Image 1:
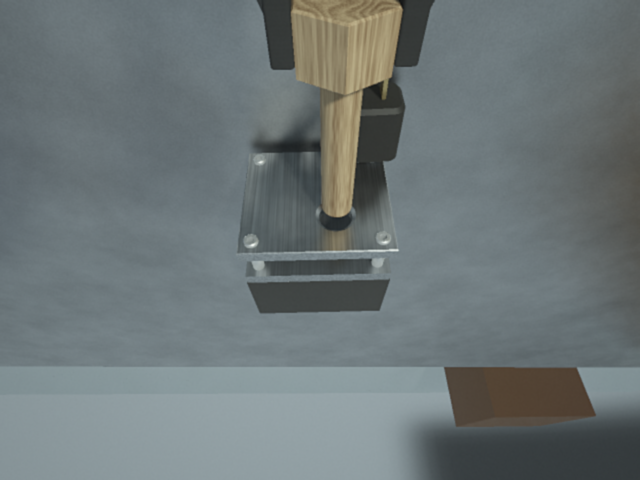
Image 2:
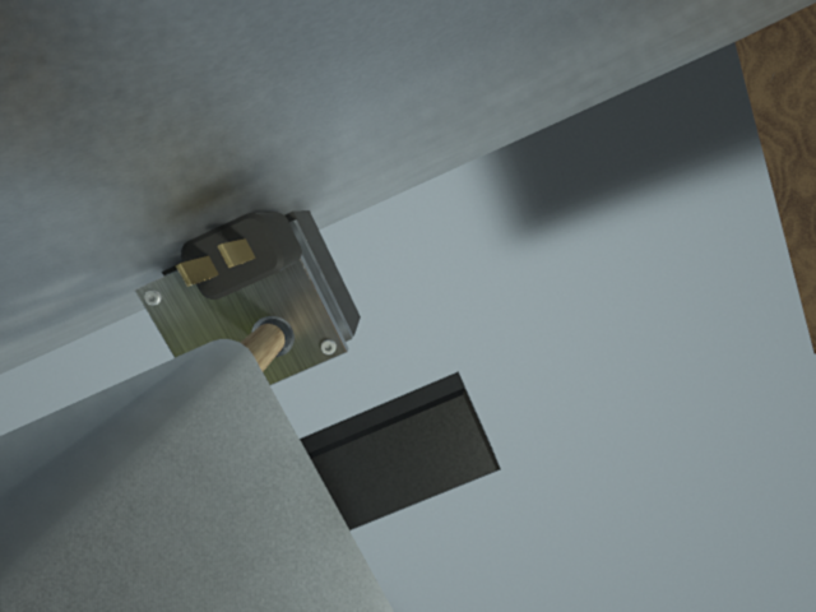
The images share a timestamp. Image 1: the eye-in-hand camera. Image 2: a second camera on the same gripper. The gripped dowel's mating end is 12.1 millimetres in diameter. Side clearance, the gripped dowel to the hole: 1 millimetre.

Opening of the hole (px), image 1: x=335, y=214
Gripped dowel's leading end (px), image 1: x=336, y=205
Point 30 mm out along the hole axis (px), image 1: x=337, y=162
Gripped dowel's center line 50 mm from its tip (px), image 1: x=340, y=94
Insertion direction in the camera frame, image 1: [0.02, 0.55, 0.84]
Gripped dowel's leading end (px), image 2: x=268, y=339
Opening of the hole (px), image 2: x=272, y=336
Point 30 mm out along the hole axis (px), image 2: x=247, y=362
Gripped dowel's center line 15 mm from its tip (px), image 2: x=256, y=351
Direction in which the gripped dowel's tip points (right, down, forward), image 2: [-0.02, -0.22, 0.98]
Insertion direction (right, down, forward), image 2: [-0.02, -0.21, 0.98]
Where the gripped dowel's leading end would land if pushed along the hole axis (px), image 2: x=272, y=335
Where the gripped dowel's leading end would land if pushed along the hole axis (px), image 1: x=336, y=213

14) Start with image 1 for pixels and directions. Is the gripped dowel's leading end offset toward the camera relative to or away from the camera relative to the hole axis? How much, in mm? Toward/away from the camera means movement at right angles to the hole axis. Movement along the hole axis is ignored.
Away, 0.7 mm

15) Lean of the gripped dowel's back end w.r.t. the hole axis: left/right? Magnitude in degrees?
0 degrees
